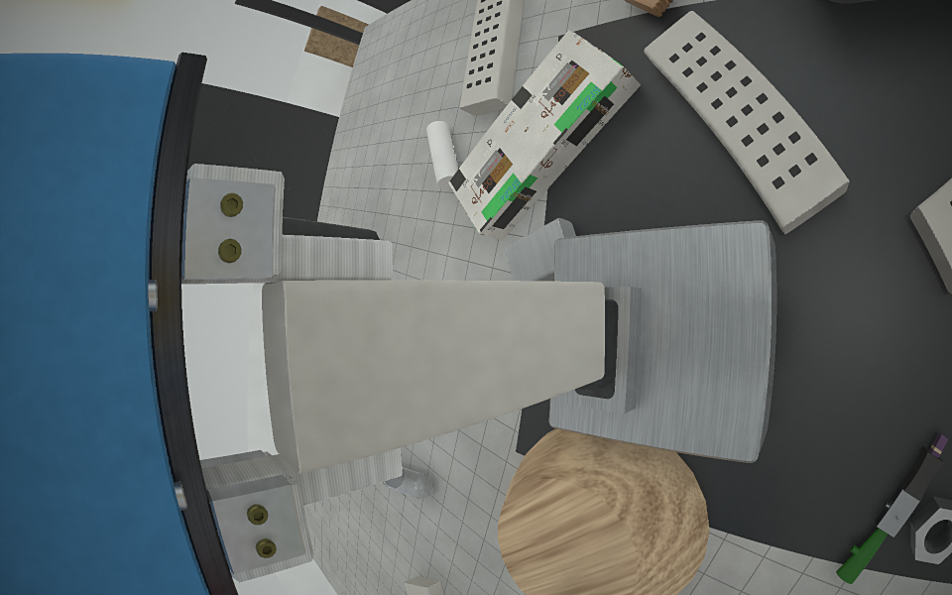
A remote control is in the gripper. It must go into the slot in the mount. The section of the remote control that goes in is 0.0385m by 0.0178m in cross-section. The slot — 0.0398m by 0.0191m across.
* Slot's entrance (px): (595, 348)
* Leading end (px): (585, 330)
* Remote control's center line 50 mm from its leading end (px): (503, 344)
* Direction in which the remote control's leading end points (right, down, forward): [0.71, -0.03, 0.70]
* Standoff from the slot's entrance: 3.5 mm
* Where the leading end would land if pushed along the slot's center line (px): (589, 330)
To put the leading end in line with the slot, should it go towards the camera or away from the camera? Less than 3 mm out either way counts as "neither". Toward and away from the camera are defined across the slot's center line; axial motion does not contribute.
neither
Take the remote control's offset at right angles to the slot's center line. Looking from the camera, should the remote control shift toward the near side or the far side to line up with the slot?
Near side
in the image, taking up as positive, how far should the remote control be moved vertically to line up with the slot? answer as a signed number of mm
-7.7 mm
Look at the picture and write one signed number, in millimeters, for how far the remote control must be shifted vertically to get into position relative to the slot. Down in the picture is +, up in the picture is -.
+7.7 mm
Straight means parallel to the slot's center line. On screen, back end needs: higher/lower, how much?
Higher, 4°
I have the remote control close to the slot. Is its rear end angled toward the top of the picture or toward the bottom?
Bottom
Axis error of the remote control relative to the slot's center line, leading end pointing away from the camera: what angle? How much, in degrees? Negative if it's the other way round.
-1
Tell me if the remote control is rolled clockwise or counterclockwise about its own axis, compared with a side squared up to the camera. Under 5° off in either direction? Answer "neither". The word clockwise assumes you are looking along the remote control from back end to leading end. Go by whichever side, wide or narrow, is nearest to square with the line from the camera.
Clockwise
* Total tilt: 4°
